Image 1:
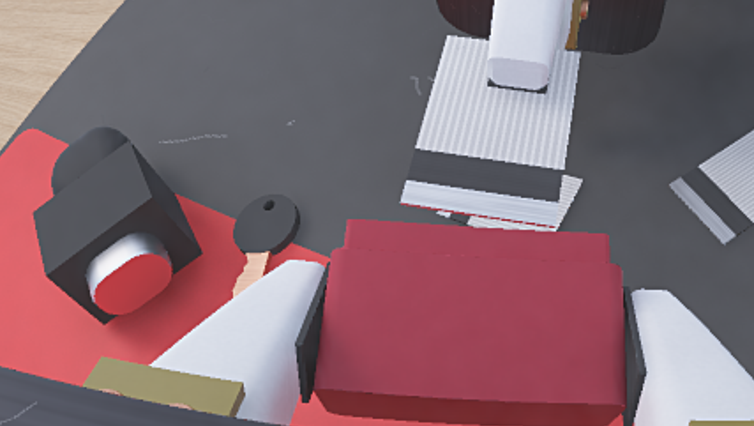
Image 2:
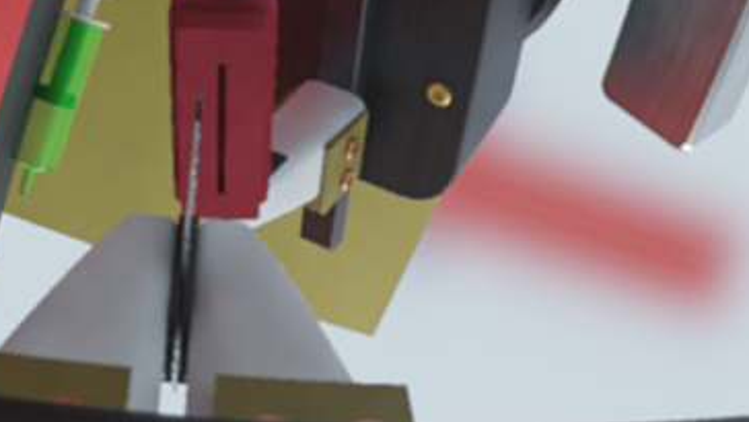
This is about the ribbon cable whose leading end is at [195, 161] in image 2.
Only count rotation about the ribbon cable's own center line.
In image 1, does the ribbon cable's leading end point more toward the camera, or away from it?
Toward
